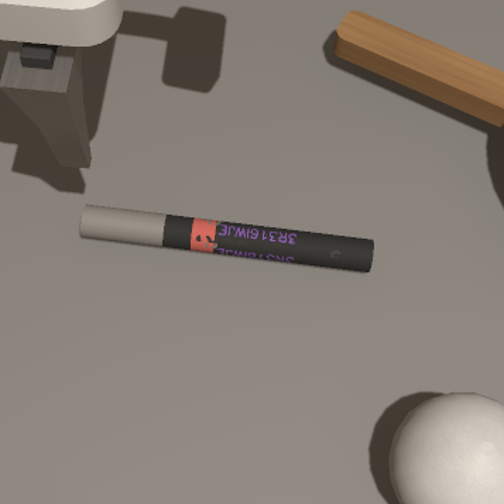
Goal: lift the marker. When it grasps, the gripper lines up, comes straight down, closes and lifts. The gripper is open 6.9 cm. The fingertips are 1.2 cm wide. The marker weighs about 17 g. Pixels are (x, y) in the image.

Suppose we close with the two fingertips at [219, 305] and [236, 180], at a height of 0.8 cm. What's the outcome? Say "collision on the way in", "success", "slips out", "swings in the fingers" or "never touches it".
success
